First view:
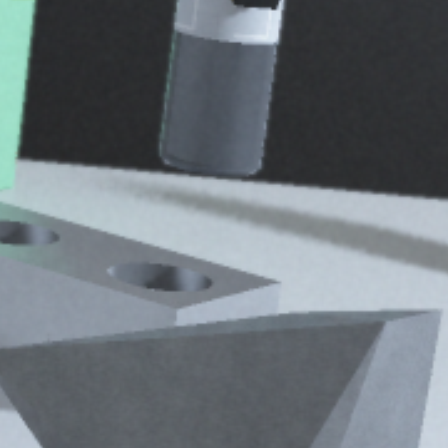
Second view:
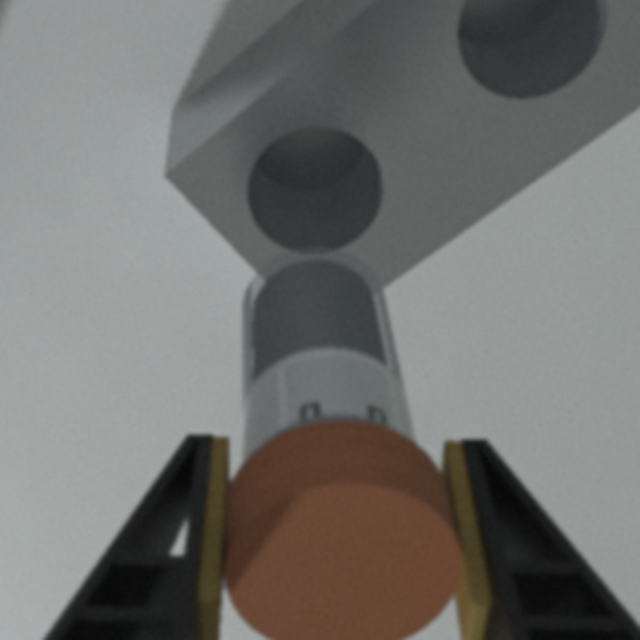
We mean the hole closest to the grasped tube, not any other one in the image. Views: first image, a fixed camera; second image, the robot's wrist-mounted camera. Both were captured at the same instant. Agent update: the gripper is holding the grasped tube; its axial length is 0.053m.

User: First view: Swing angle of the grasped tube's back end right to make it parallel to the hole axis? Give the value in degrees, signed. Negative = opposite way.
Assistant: 0
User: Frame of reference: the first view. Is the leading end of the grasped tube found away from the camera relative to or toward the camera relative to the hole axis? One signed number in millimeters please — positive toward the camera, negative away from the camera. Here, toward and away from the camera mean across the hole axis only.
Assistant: -0.6
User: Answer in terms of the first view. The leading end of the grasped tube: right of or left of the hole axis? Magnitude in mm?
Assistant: 6.6 mm right
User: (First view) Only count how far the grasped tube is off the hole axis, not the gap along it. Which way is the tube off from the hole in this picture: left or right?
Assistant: right
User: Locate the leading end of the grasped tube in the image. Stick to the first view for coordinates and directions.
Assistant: [208, 165]
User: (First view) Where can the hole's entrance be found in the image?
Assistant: [160, 276]
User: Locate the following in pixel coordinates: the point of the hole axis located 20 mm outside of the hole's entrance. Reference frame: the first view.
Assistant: [173, 179]
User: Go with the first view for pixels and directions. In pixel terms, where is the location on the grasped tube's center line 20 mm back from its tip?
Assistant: [221, 65]
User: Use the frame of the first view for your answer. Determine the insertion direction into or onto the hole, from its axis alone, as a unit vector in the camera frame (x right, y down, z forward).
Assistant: [-0.12, 0.98, 0.18]
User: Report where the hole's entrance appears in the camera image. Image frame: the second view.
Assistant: [315, 192]
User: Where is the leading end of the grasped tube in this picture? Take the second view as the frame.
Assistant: [313, 308]
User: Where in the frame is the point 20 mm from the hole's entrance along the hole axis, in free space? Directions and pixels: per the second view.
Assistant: [323, 254]
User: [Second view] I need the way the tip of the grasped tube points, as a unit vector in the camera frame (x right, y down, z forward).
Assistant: [-0.02, -0.61, 0.79]
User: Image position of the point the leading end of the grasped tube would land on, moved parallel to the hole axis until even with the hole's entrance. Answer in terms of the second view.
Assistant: [304, 231]
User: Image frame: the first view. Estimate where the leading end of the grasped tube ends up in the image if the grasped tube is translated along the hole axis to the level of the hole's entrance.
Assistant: [193, 280]
